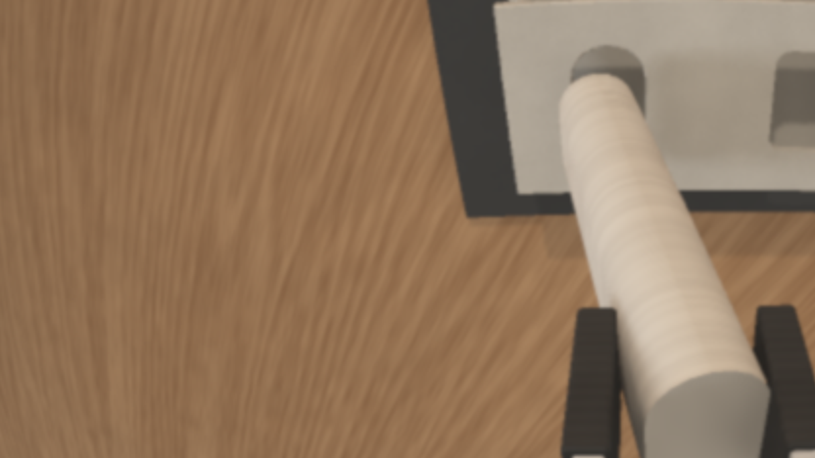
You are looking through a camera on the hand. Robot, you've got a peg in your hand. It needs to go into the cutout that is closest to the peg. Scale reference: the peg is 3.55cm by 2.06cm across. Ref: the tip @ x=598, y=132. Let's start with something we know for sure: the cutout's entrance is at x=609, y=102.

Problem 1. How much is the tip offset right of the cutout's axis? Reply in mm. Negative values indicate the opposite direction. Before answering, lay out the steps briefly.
Tip at x=598, y=132, cutout at x=609, y=102
Gap along the axis ≈ 15.0 mm
Pushed straight in, it lands at x=600, y=107
Its miss has a component of 8.2 px left
Scale that way ≈ 3.43 px/mm
Offset = 8.2 / 3.43 = 2.4 mm
Answer: -2.4

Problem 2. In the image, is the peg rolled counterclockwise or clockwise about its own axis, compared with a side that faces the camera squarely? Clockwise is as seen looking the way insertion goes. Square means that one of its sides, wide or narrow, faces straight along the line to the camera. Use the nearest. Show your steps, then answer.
Across its tip, its midline runs from x=561, y=137 to x=634, y=128
Square to the camera, that would run from x=562, y=145 to x=633, y=120
So it's rolled about 14° clockwise
Answer: clockwise

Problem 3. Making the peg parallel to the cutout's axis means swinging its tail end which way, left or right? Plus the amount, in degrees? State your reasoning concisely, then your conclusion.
Tip at x=598, y=132
50 mm back along its center line: x=634, y=238
If it were straight, that would be at x=586, y=244
The difference has a component of 47.2 px right
At about 4.56 px/mm, that's 47.2 / 4.56 = 10.4 mm
Its tail end leans asin(10.4 / 50) = 12° that way, so its tip points left
Answer: 12 deg left

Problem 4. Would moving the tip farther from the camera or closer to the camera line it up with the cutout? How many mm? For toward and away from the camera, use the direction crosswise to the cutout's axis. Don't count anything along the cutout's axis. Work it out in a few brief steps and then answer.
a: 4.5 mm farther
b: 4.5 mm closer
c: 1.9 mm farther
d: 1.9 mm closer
Tip at x=598, y=132, cutout at x=609, y=102
Gap along the axis ≈ 15.0 mm
Pushed straight in, it lands at x=600, y=107
Its miss has a component of 5.7 px farther from the camera
Scale that way ≈ 3.01 px/mm
Offset = 5.7 / 3.01 = 1.9 mm
Answer: d

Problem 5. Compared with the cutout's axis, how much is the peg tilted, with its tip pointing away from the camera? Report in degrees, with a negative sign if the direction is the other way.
+2

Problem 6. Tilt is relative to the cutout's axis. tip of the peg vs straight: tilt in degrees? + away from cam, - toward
+2°

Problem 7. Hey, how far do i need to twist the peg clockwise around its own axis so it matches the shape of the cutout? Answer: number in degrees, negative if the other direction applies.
0

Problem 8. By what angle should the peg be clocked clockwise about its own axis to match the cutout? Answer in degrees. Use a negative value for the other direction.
0

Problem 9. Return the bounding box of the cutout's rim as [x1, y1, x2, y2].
[572, 47, 645, 154]

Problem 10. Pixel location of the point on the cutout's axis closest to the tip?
x=607, y=127

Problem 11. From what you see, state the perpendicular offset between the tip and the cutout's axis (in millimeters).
3.0
